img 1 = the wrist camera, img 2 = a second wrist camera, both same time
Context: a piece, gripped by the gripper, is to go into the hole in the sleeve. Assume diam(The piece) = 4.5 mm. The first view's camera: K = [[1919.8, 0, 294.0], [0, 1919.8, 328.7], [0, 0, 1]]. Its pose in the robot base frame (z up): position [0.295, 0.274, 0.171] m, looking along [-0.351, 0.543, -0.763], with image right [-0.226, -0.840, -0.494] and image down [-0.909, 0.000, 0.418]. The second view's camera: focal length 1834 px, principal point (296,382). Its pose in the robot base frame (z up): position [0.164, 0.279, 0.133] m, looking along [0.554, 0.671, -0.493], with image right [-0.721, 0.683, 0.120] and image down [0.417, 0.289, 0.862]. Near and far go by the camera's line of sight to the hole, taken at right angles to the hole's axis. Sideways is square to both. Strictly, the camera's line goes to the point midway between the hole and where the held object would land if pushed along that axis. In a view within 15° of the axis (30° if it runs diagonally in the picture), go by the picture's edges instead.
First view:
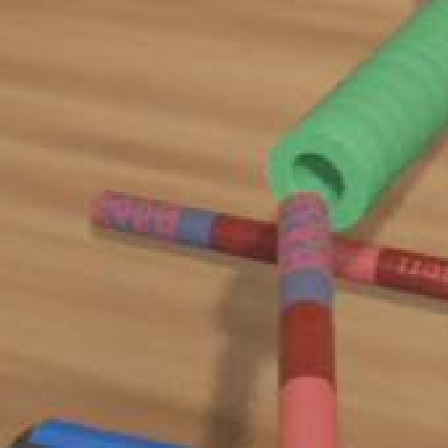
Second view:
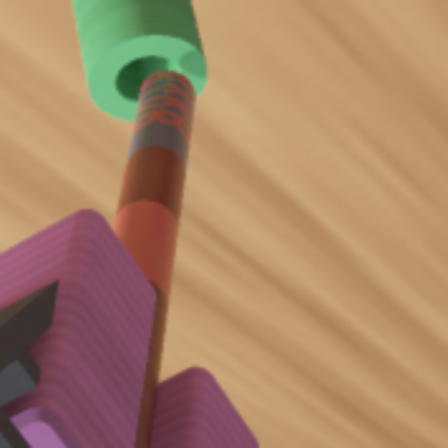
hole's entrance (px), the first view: (316,181)
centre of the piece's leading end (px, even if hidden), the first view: (303,208)
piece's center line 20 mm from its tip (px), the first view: (306,348)
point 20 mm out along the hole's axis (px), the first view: (202,293)
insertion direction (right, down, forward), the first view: [0.47, -0.51, 0.72]
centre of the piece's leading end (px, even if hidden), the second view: (168,93)
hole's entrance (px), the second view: (148,79)
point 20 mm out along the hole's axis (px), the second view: (187,268)
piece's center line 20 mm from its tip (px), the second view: (152,193)
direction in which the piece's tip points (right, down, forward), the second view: [0.00, -0.50, 0.87]
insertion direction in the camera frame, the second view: [-0.20, -0.81, 0.55]
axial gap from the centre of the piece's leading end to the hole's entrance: 2.5 mm
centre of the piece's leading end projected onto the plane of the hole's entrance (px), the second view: (164,71)
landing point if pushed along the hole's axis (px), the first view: (316,195)
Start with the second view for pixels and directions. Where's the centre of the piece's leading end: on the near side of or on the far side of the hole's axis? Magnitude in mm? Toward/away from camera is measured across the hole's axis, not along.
0.5 mm to the near side
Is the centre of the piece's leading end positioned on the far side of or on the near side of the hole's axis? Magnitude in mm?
0.5 mm to the near side
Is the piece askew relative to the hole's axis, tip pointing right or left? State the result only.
right
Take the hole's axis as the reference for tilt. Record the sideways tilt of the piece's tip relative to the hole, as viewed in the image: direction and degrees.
Right, 8°
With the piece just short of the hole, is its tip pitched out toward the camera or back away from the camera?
Back away from the camera
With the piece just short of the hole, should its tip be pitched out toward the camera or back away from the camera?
Out toward the camera
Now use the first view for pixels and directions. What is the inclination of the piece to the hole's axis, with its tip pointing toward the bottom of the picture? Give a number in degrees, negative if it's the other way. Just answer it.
-24
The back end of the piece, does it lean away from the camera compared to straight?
No
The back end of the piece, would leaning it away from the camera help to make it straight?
Yes
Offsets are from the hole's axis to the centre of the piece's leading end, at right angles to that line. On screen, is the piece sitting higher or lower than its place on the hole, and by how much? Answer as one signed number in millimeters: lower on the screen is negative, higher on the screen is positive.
-0.9 mm
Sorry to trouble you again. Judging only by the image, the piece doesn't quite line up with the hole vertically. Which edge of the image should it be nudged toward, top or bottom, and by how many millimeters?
Top, 0.9 mm
